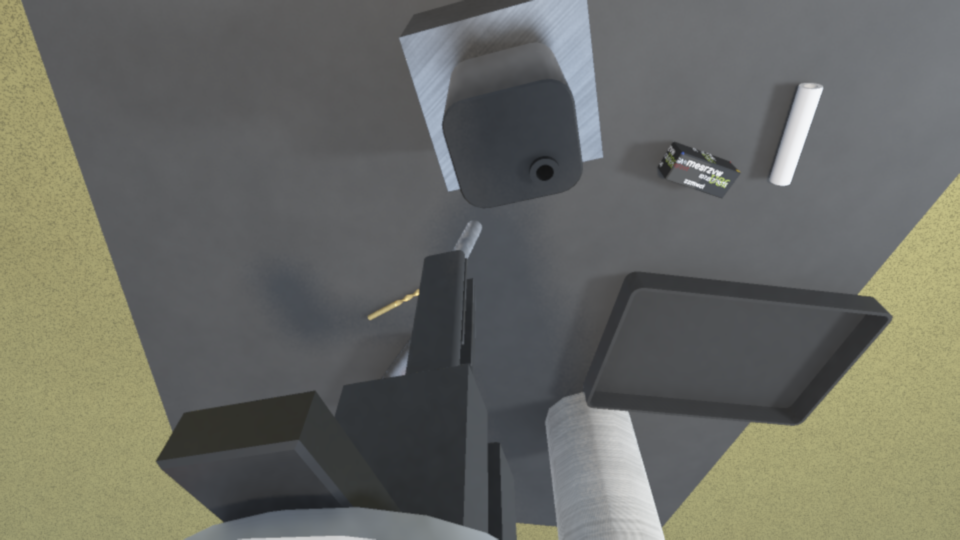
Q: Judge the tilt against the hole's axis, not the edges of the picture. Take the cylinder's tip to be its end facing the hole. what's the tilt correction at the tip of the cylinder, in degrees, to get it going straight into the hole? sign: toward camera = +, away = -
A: +10.3°
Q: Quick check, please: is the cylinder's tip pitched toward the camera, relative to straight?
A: No
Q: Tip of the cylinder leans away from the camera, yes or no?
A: Yes
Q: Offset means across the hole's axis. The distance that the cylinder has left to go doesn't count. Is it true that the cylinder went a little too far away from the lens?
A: Yes
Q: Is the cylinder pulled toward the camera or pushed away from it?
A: pushed
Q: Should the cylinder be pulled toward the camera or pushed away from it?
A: pulled
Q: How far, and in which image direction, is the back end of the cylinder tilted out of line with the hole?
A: 9.7° to the left
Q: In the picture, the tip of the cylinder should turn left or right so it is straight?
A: left
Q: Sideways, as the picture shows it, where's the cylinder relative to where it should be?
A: Too far left
